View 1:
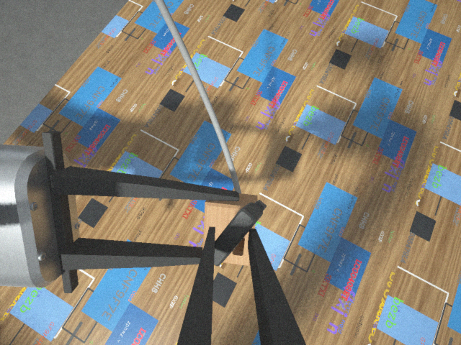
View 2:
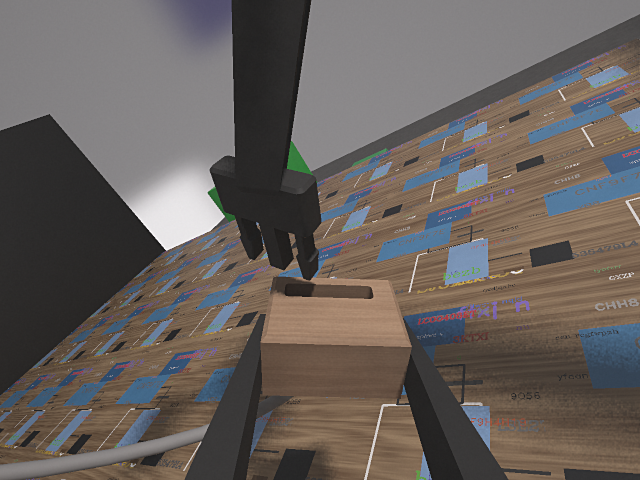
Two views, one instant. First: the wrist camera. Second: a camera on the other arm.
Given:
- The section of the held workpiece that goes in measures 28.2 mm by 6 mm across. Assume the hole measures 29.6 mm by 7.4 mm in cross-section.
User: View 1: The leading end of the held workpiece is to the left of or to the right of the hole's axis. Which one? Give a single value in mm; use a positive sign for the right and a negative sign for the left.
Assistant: 5.5
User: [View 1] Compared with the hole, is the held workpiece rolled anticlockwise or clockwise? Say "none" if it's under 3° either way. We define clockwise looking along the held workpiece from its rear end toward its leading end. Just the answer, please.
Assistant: Clockwise
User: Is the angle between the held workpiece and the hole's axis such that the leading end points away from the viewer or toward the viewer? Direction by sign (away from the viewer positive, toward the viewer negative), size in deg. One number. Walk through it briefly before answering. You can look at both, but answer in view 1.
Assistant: Leading end at (250, 218)
30 mm back along its center line: (233, 234)
If it were straight, that would be at (248, 245)
The difference has a component of 7.8 px toward the viewer
At about 1.82 px/mm, that's 7.8 / 1.82 = 4.3 mm
Its rear end leans asin(4.3 / 30) = 8° that way, so its leading end points away from the viewer
Answer: 8
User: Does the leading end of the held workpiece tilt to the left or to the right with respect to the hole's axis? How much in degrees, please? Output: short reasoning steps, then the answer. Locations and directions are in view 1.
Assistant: Leading end at (250, 218)
30 mm back along its center line: (233, 234)
If it were straight, that would be at (248, 245)
The difference has a component of 16.1 px to the left
At about 2.07 px/mm, that's 16.1 / 2.07 = 7.8 mm
Its rear end leans asin(7.8 / 30) = 15° that way, so its leading end points to the right
Answer: Right, 15°
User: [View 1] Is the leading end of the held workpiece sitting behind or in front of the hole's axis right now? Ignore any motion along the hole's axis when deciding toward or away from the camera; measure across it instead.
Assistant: In front
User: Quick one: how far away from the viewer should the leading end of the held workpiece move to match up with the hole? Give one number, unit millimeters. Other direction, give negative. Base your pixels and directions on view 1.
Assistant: 16.1
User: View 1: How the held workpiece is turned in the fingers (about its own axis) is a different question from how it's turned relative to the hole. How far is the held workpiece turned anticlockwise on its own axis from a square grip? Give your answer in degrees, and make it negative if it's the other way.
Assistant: -33
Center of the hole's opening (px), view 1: (239, 235)
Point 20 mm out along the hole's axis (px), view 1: (236, 253)
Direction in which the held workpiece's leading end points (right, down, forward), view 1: [0.35, -0.10, 0.93]
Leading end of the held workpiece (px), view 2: (282, 263)
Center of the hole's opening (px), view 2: (328, 290)
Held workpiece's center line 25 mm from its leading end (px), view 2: (268, 204)
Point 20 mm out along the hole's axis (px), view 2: (332, 238)
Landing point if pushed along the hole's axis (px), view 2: (282, 279)
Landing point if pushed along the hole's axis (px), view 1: (250, 213)
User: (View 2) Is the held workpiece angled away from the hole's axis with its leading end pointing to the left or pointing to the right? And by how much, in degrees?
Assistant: Right, 9°
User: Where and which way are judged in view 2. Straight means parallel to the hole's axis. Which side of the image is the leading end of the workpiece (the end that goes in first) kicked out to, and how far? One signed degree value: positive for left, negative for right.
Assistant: -9°
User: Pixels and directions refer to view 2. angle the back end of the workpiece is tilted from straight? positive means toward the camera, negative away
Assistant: +15°
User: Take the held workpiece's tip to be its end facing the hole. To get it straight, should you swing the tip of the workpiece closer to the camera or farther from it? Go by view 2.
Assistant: closer
